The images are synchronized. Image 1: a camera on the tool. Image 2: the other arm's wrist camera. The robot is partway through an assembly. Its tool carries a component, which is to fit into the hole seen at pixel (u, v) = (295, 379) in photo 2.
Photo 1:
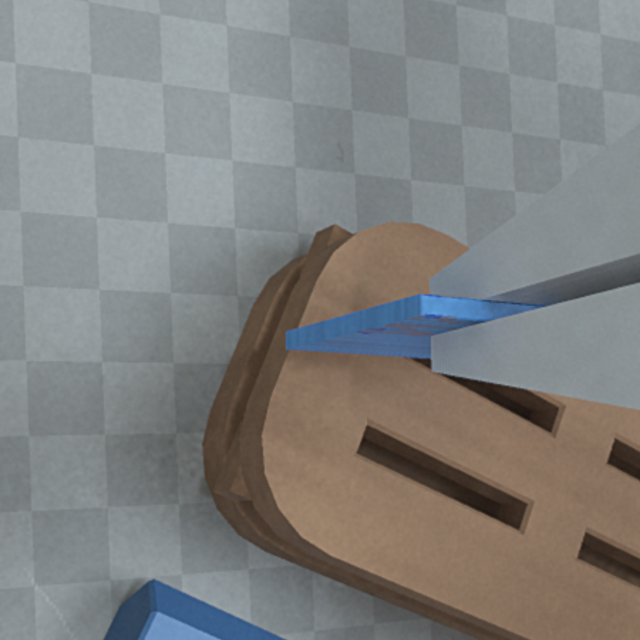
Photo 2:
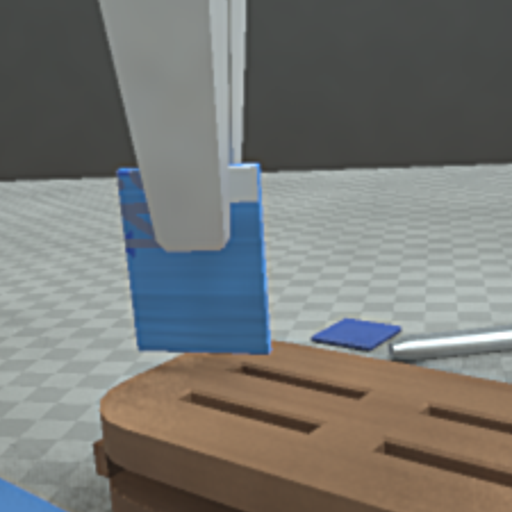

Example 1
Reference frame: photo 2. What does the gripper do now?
Turn the component 23 degrees clockwise, as seen from its back end. Move the component 15 mm right and 7 mm towards the camera. Then guide it straight in.
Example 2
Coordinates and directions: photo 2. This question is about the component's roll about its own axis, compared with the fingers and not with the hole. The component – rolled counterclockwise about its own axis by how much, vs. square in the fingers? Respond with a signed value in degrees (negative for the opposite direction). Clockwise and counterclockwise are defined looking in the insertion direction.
-1
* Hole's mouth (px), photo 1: (482,379)
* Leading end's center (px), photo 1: (378,346)
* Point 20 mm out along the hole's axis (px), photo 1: (574,363)
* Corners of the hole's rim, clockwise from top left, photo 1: (406,321), (562,407), (553,433), (396,349)
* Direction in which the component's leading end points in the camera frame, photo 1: [-0.55, 0.03, 0.84]
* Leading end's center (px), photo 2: (203,351)
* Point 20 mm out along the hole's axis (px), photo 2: (290,263)
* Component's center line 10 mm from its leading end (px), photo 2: (198,296)
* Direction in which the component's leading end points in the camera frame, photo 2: [0.07, 0.94, 0.32]
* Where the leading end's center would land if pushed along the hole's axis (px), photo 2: (205,369)
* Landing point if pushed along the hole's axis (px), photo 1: (365,350)
